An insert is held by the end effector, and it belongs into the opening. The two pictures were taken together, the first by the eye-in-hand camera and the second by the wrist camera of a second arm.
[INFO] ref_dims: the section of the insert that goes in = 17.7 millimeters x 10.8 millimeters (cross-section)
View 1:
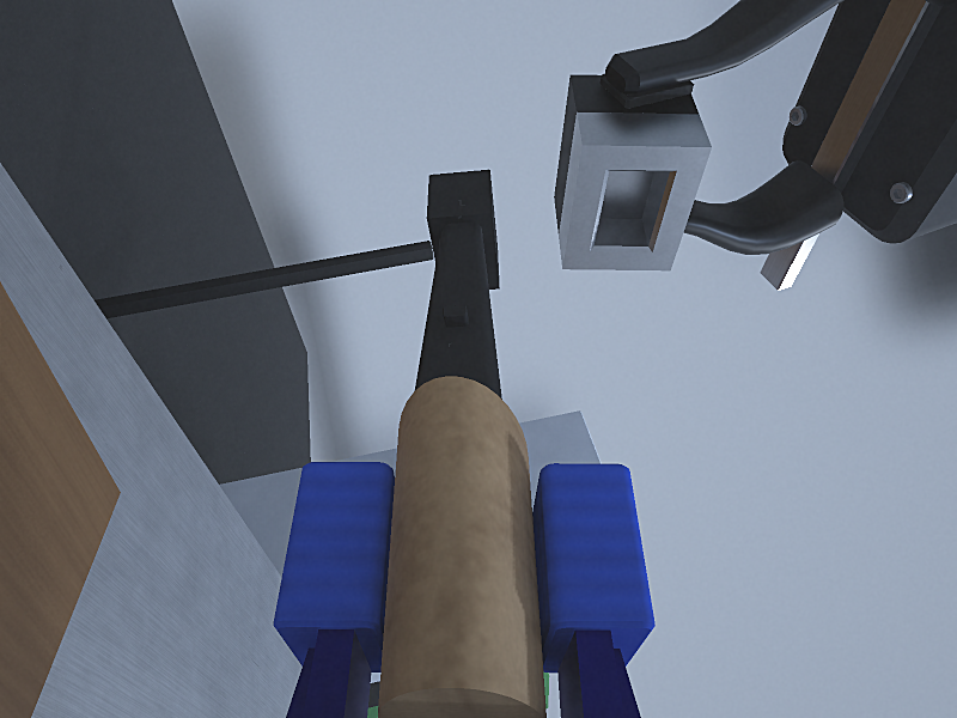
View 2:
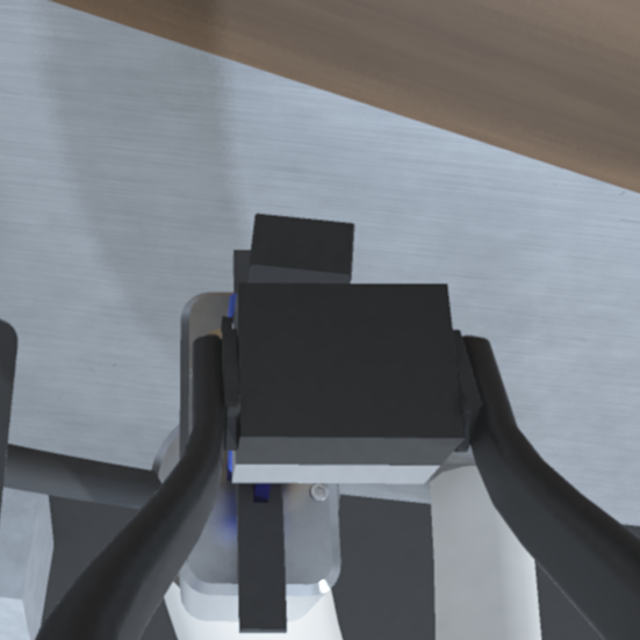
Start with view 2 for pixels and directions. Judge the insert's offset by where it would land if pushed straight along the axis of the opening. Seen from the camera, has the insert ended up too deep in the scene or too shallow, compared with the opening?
Too deep
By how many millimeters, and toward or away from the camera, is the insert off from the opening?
29.4 mm away from the camera.
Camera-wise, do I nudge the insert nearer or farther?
nearer
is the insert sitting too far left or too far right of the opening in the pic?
too far left
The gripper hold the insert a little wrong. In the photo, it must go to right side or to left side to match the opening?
Right side
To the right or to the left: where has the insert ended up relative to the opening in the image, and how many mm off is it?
To the left, 11.4 mm
